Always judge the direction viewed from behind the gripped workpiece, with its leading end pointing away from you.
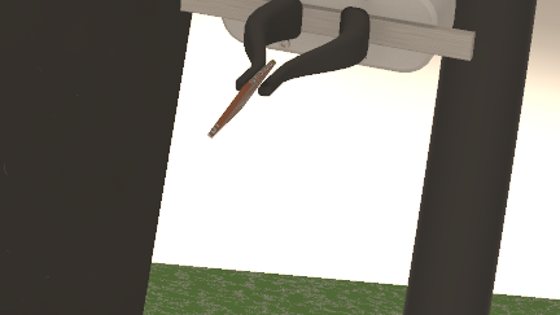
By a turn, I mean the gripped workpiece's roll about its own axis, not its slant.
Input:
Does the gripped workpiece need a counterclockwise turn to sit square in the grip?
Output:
no
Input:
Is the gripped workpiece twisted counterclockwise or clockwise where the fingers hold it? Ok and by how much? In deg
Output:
31° counterclockwise
